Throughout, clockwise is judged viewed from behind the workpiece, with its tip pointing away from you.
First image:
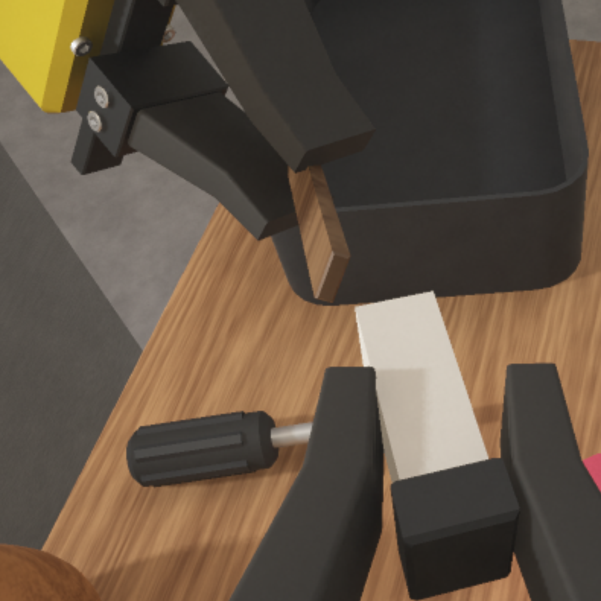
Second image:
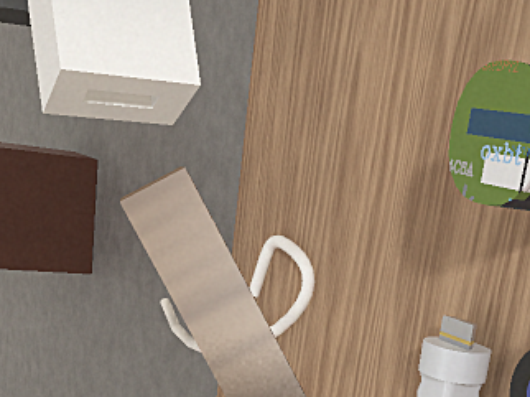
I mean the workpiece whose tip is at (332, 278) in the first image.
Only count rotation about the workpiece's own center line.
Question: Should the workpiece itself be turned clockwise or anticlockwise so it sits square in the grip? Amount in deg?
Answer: 4° anticlockwise
